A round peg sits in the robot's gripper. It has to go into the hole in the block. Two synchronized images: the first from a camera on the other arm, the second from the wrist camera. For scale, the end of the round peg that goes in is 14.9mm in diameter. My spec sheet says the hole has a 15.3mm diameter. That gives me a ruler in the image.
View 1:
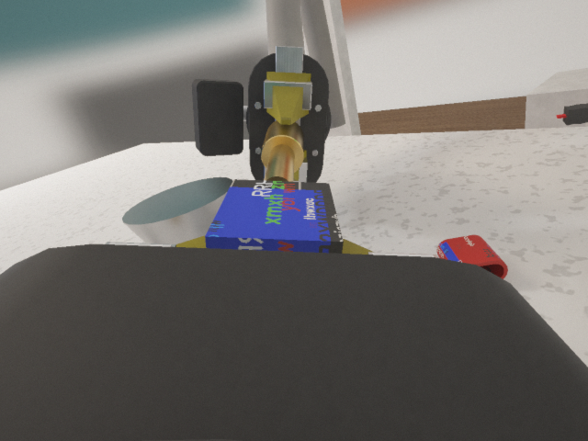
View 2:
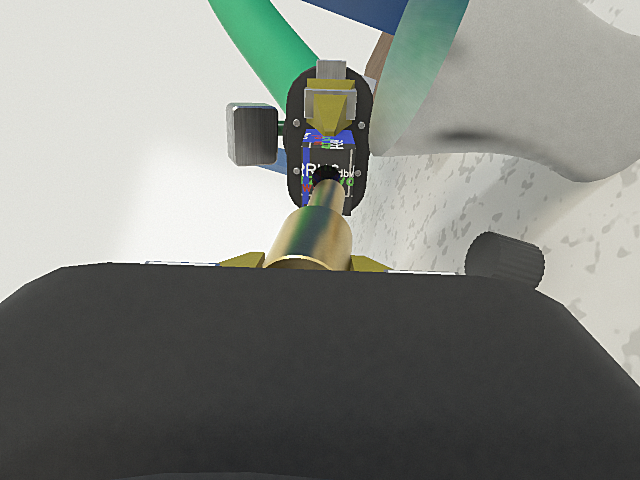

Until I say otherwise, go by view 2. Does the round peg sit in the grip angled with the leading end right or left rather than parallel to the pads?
Right
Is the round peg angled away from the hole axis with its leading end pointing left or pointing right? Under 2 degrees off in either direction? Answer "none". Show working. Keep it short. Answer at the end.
Leading end at (329, 194)
50 mm back along its center line: (313, 247)
If it were straight, that would be at (329, 246)
The difference has a component of 15.4 px left
At about 2.96 px/mm, that's 15.4 / 2.96 = 5.2 mm
Its tail end leans asin(5.2 / 50) = 6° that way, so its leading end points right
Answer: Right
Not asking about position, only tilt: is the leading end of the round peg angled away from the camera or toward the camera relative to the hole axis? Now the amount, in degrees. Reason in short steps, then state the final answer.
Leading end at (329, 194)
50 mm back along its center line: (313, 247)
If it were straight, that would be at (329, 246)
The difference has a component of 0.9 px away from the camera
At about 2.6 px/mm, that's 0.9 / 2.6 = 0.3 mm
Its tail end leans asin(0.3 / 50) = 0° that way
Answer: 0 degrees
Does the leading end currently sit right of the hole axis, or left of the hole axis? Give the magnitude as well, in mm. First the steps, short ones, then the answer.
Leading end at (329, 194), hole at (326, 179)
Gap along the axis ≈ 25.5 mm
Pushed straight in, it lands at (328, 177)
Its miss has a component of 2.6 px right
Scale that way ≈ 1.91 px/mm
Offset = 2.6 / 1.91 = 1.4 mm
Answer: Right, 1.4 mm
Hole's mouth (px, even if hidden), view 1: (276, 210)
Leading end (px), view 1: (277, 190)
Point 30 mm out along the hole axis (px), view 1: (279, 184)
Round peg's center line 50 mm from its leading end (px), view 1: (282, 152)
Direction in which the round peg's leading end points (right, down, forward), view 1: [-0.02, 0.54, -0.84]
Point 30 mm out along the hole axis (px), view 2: (325, 200)
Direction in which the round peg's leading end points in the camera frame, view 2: [0.12, -0.47, 0.88]
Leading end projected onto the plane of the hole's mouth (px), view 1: (274, 213)
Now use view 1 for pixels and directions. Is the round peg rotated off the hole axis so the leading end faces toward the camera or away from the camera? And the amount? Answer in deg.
Away, 6 degrees
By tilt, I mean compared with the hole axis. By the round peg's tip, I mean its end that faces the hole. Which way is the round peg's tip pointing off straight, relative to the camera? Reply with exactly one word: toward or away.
away
